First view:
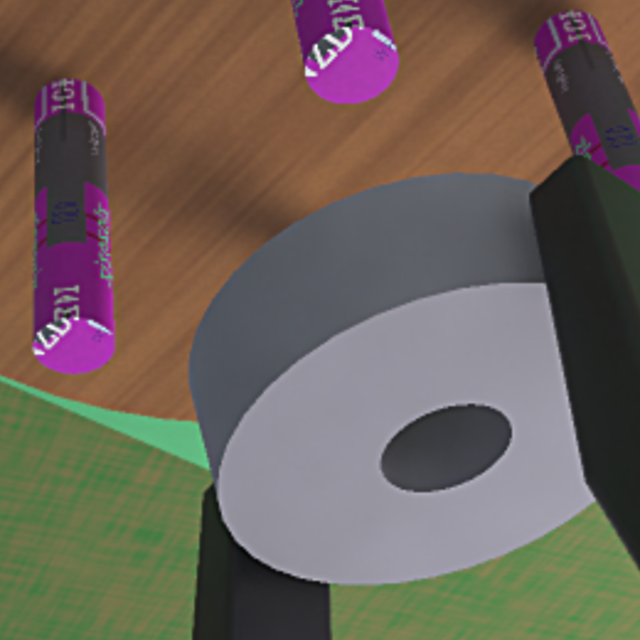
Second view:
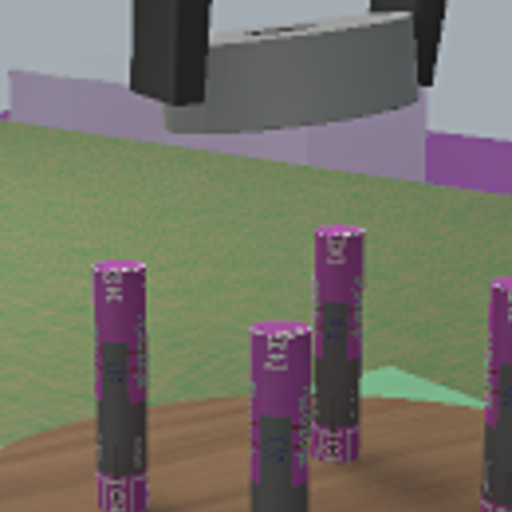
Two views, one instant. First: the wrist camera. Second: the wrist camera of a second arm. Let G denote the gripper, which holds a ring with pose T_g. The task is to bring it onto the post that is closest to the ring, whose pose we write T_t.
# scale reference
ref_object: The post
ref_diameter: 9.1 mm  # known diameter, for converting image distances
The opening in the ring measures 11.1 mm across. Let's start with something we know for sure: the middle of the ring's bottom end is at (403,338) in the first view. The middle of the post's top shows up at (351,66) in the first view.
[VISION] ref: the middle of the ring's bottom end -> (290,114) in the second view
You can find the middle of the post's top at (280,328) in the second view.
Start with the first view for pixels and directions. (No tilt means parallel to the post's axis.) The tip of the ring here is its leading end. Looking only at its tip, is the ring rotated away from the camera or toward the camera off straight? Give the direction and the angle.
Toward the camera, 3°
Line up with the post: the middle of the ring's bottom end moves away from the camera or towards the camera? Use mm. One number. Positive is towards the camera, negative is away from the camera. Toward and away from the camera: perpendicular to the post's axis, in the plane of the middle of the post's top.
5.6
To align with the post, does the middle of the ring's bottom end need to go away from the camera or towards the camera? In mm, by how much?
Towards, 5.6 mm
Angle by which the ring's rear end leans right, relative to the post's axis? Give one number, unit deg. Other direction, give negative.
7
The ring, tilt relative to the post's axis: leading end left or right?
Left
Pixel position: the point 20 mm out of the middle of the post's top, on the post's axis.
(383,202)
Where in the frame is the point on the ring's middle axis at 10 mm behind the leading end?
(437,427)
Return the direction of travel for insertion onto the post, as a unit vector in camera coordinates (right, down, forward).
[-0.12, -0.73, 0.68]
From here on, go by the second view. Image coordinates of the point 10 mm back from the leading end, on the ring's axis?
(283,46)
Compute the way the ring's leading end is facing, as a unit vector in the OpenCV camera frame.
[0.13, 0.97, 0.21]
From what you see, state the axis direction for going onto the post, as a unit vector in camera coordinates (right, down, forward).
[0.02, 0.96, 0.28]
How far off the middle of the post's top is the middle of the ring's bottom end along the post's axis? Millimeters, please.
31.2 mm
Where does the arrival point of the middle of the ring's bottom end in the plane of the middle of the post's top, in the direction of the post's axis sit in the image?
(288,318)
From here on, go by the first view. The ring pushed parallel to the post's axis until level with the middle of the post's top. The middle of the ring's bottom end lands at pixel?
(352,112)
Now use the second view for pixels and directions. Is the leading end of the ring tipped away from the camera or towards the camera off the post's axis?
Towards
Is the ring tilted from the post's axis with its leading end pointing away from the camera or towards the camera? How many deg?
Towards, 3°
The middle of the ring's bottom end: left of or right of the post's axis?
Right
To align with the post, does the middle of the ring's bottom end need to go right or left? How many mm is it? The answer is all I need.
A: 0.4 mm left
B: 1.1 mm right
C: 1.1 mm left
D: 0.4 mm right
C
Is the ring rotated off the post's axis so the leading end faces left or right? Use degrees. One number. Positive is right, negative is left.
7
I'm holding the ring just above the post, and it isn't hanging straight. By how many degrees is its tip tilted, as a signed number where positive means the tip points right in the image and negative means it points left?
7°
